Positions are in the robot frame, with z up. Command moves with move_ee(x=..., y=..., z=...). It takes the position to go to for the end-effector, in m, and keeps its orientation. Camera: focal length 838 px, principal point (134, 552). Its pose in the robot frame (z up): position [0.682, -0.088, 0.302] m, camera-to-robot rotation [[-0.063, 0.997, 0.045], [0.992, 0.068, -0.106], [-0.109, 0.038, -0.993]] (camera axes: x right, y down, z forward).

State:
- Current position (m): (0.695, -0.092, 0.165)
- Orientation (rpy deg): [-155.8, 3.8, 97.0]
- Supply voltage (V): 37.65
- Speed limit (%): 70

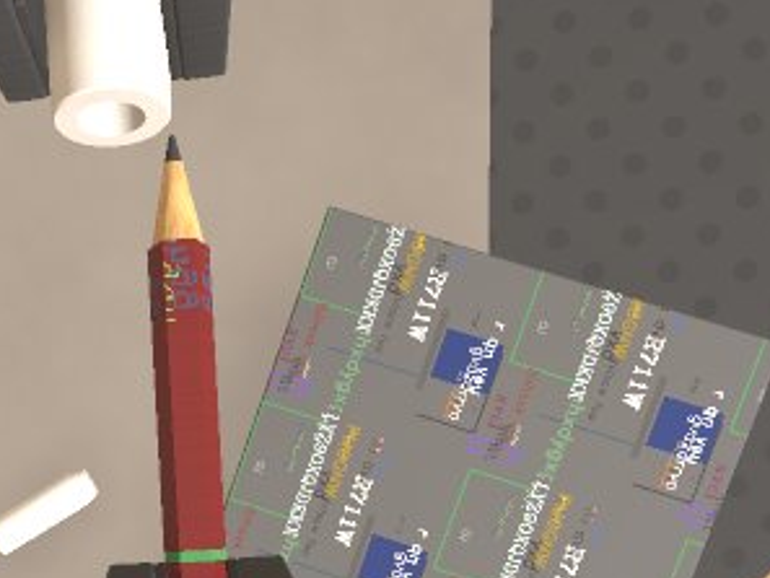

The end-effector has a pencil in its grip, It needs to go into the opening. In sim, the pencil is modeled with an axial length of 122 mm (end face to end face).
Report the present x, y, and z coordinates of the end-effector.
(0.695, -0.092, 0.165)
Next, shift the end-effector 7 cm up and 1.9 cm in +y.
move_ee(x=0.695, y=-0.073, z=0.235)
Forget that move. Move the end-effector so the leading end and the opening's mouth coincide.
move_ee(x=0.690, y=-0.103, z=0.161)
